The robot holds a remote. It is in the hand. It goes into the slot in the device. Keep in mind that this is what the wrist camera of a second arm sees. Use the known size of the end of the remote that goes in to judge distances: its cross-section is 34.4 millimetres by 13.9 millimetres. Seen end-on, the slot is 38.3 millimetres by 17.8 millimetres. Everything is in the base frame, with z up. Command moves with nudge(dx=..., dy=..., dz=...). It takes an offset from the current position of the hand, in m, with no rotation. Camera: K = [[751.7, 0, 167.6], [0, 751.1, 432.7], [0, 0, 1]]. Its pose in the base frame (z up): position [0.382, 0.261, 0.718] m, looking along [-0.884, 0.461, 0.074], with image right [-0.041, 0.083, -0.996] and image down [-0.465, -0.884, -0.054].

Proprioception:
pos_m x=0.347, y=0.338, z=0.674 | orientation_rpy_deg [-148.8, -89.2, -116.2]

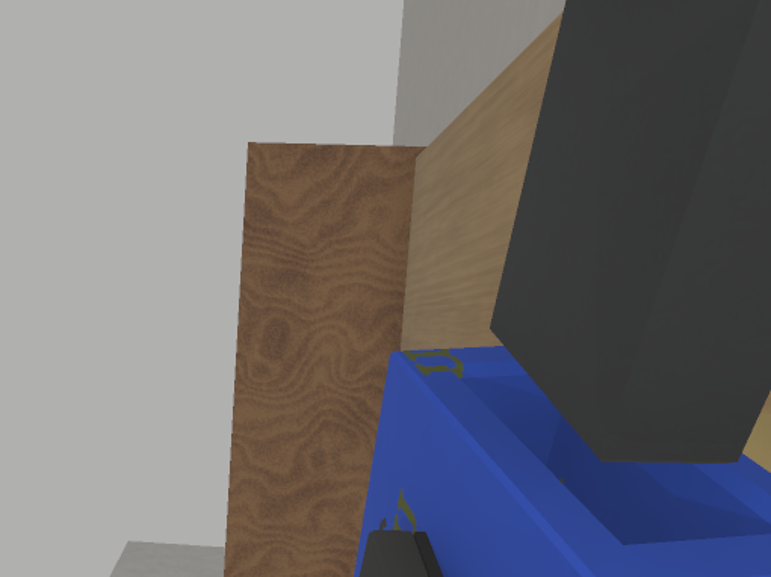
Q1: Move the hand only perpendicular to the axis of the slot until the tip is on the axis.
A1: nudge(dx=0.001, dy=-0.002, dz=-0.001)
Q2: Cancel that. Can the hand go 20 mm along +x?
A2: nudge(dx=0.020, dy=0.000, dz=0.000)
